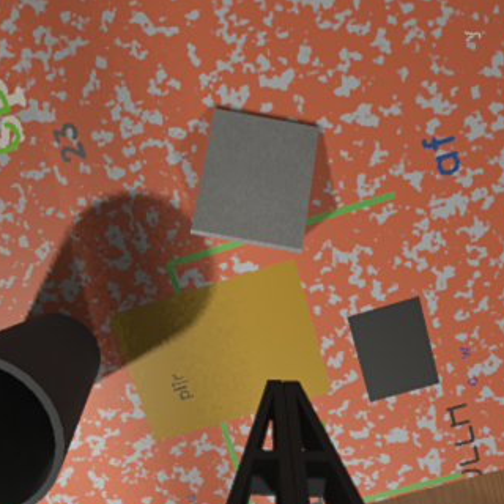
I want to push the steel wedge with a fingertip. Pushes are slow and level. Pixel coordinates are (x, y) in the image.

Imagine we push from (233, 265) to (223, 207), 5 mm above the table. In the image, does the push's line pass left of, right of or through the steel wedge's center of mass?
Left of it

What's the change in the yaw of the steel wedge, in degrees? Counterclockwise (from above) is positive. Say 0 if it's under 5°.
-17
